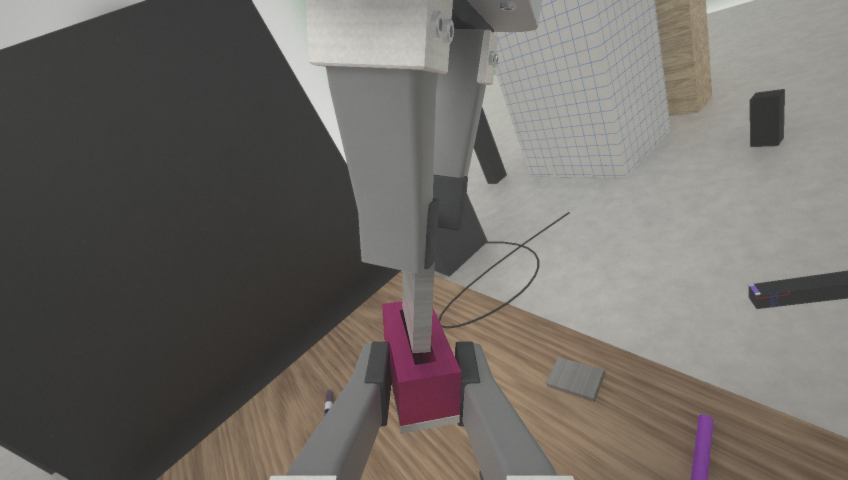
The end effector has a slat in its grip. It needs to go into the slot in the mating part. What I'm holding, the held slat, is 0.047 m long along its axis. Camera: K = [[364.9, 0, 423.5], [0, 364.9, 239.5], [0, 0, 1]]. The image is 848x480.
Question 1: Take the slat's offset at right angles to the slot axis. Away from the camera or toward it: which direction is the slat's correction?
Toward the camera.
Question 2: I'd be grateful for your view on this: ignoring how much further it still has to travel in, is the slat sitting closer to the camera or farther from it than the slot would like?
farther
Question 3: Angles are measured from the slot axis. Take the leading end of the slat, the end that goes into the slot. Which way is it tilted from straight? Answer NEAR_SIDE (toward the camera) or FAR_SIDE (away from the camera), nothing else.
NEAR_SIDE
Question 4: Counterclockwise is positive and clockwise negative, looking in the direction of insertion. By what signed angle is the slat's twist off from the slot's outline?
-3°
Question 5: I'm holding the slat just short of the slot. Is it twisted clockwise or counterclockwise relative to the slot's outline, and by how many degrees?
Clockwise, 3 degrees.
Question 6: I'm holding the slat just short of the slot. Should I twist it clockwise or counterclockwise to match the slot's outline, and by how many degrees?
Counterclockwise, 3 degrees.
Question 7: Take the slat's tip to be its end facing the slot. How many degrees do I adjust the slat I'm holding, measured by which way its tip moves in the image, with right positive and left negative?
3°
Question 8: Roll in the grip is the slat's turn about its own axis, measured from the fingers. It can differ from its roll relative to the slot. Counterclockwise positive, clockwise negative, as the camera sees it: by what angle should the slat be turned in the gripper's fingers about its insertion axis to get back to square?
-29°
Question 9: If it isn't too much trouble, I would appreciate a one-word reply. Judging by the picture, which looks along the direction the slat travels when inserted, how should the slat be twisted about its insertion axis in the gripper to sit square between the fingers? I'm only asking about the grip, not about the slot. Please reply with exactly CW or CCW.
CW
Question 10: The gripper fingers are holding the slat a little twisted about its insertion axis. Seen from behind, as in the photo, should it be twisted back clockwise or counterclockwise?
Clockwise
